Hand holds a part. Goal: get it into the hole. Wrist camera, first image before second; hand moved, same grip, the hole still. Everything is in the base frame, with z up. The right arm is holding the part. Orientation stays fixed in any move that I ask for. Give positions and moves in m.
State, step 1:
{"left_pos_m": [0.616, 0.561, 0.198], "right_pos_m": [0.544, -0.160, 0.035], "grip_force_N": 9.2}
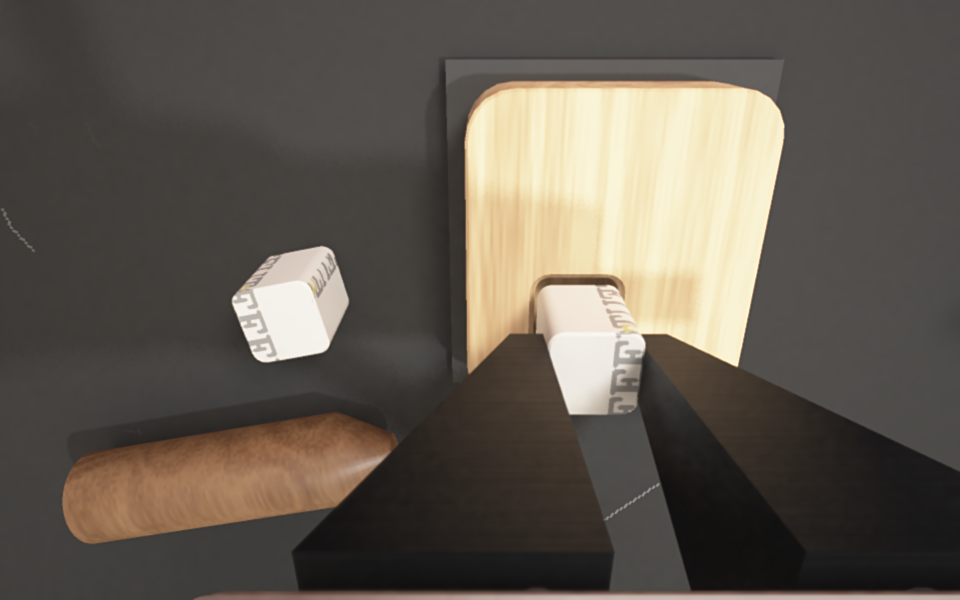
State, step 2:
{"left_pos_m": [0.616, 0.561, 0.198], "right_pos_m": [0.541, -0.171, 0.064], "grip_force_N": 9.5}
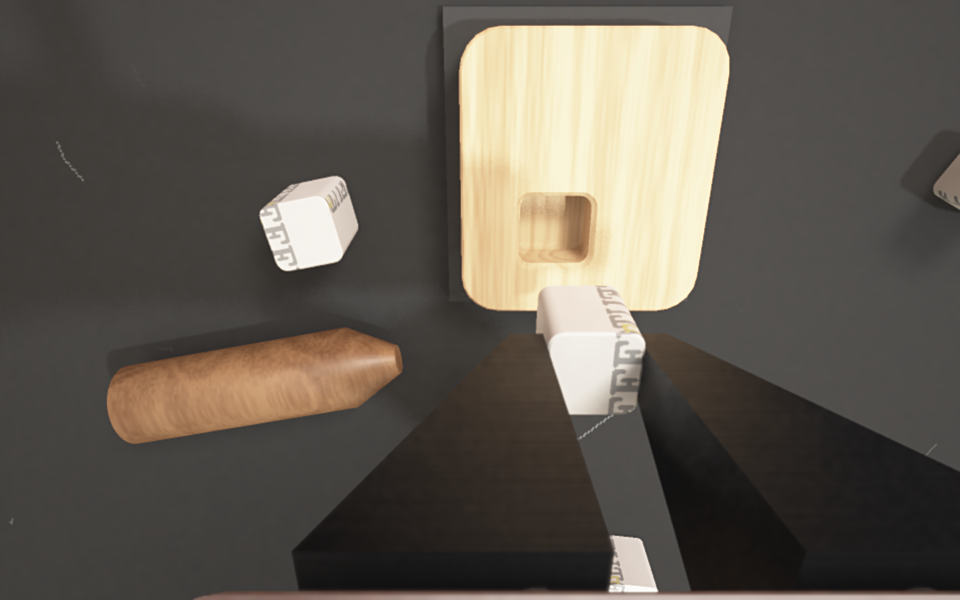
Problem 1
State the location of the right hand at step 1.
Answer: [0.544, -0.160, 0.035]

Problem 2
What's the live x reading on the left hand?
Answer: 0.616 m
